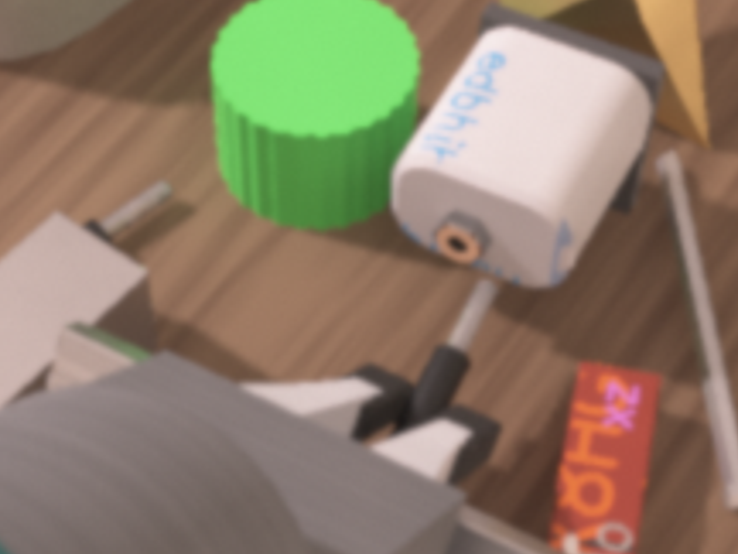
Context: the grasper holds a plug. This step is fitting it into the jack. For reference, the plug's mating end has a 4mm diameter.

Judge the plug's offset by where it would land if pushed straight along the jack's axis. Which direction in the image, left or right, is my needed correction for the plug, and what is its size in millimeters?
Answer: Left, 9.0 mm
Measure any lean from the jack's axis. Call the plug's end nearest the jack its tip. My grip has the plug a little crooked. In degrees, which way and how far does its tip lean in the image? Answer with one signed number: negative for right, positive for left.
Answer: 4°
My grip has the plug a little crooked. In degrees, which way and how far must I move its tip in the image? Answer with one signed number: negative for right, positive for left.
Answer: -4°
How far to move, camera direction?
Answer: 3.1 mm toward the camera.
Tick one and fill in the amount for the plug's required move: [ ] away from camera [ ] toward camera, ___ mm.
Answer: Toward camera, 3.1 mm
